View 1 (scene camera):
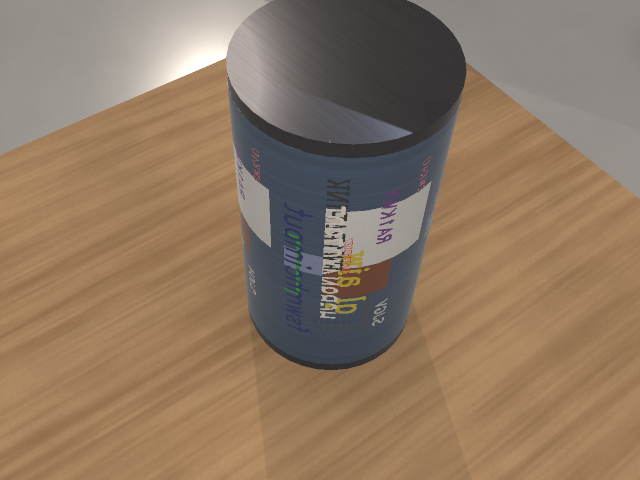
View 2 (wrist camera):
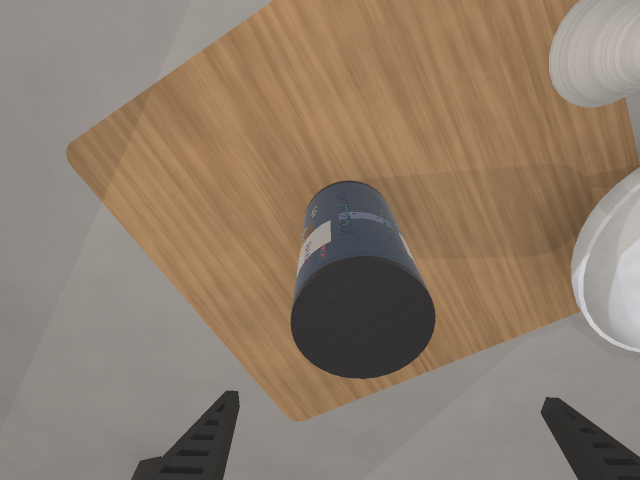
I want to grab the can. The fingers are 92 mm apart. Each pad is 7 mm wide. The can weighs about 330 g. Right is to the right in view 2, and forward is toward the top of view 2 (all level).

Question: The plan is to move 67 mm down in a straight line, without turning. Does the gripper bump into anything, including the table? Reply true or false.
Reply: false
